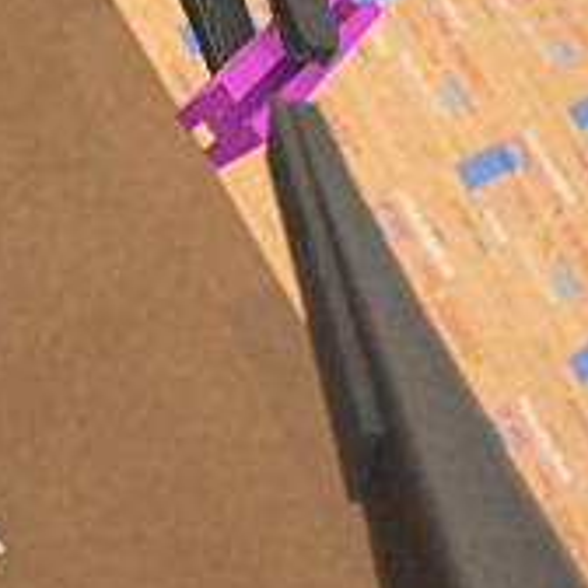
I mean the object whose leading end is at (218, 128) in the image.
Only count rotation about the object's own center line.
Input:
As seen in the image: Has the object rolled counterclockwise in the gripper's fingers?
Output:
no
